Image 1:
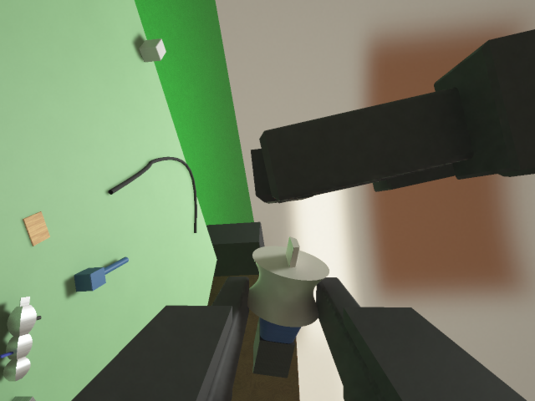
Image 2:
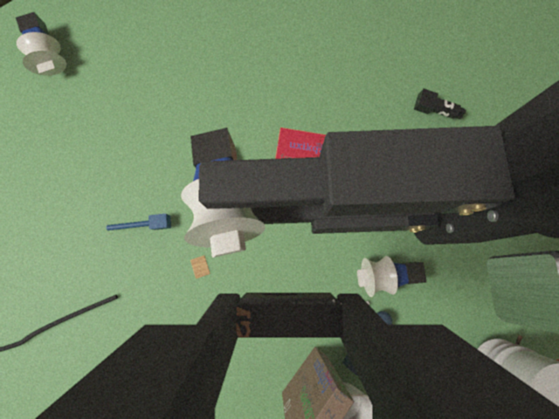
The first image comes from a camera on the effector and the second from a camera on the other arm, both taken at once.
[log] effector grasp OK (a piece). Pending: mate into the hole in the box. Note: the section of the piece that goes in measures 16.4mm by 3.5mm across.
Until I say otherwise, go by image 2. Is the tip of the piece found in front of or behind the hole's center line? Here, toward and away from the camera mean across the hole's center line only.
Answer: in front
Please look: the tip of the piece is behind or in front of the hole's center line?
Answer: in front
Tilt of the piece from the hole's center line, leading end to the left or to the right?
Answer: right
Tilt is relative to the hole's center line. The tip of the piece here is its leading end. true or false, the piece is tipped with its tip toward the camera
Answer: true
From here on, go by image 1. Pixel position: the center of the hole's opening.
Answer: [281, 201]
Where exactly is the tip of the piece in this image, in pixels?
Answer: [294, 242]
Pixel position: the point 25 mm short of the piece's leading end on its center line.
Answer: [284, 290]
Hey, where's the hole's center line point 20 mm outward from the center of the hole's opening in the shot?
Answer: [287, 252]
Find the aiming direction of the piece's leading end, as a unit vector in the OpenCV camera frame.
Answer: [0.18, -0.97, -0.18]
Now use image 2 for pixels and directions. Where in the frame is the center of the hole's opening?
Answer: [280, 294]
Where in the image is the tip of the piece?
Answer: [228, 253]
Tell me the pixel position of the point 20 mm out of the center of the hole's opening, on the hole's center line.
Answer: [280, 251]
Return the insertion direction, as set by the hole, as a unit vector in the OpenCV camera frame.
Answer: [0.00, 0.99, -0.10]
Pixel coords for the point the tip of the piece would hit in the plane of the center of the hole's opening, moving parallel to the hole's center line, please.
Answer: [227, 296]
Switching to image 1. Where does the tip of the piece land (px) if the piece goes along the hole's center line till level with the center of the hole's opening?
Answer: [290, 201]
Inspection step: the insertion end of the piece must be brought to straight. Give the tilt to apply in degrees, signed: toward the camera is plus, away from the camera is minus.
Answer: -11°
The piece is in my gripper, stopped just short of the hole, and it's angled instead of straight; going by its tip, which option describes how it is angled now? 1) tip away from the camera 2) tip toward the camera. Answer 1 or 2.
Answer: 2
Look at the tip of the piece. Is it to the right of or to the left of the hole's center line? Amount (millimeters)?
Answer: 3 mm right
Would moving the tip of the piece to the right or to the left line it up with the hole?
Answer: left
